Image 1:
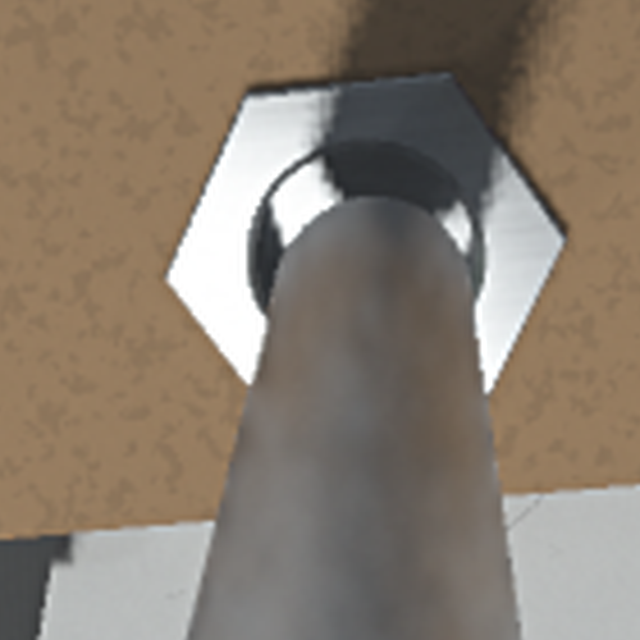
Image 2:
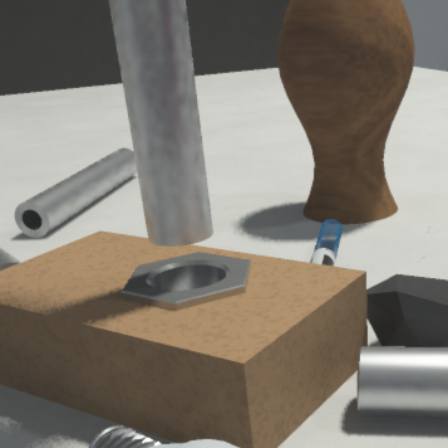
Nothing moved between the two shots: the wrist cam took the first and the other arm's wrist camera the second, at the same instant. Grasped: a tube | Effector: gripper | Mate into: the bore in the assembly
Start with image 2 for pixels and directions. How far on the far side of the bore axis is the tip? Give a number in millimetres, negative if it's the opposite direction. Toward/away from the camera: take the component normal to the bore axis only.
+0.8
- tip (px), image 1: (372, 292)
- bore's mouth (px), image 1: (364, 260)
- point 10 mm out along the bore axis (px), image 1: (363, 286)
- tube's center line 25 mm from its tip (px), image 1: (368, 375)
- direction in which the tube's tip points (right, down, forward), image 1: [0.05, -0.32, 0.95]
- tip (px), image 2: (181, 235)
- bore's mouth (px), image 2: (188, 274)
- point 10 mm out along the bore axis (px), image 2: (183, 240)
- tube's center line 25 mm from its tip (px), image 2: (167, 141)
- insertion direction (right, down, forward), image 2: [0.06, 0.88, 0.46]
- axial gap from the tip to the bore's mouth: 11.1 mm
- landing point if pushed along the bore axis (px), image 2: (186, 273)
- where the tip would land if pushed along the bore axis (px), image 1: (373, 263)
